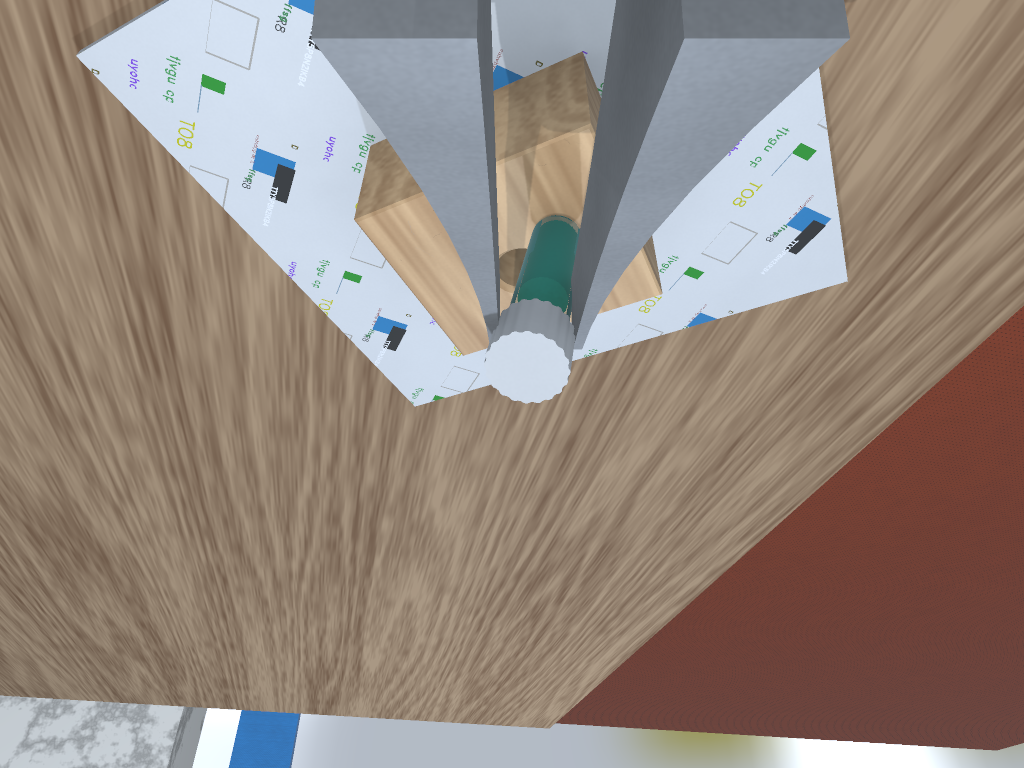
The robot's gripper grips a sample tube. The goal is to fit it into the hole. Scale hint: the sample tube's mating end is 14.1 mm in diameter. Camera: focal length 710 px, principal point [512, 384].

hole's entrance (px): [521, 271]
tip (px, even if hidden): [557, 238]
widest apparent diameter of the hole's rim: 52 px
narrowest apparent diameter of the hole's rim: 38 px
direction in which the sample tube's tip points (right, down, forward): [0.15, -0.57, 0.81]
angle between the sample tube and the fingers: 52 degrees
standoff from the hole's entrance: 3.7 mm
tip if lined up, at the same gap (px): [521, 280]
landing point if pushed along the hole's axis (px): [556, 229]
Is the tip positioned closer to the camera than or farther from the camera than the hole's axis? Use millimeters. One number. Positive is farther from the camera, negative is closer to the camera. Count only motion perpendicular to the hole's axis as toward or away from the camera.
-15.5
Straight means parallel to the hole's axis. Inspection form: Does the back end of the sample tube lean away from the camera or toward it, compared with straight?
The back end leans 17° toward the camera.
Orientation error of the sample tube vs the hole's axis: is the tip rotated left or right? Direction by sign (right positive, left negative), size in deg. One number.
7
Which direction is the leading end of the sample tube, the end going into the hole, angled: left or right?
right
